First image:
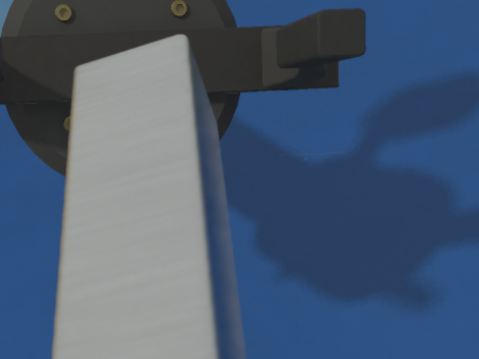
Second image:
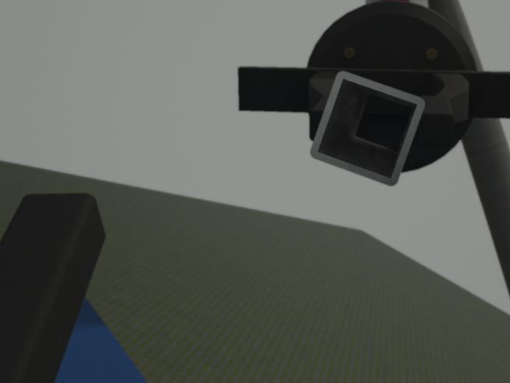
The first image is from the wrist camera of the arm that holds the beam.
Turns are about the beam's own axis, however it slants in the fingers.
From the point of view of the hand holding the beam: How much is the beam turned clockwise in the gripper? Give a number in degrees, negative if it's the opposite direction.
-18
